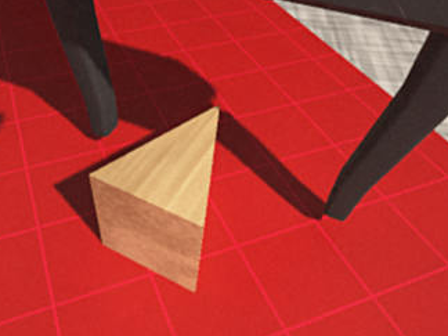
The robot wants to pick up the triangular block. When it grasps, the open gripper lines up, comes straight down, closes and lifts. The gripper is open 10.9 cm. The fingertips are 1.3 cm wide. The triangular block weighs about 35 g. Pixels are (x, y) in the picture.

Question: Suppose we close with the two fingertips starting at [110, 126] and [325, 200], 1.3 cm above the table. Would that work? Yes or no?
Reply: Yes
